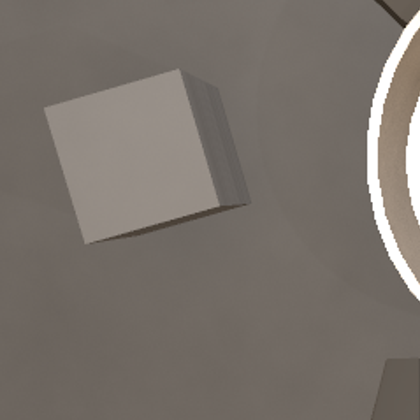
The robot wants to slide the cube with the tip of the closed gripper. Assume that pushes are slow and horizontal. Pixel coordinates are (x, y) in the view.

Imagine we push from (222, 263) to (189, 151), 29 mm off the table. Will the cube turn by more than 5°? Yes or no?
Yes
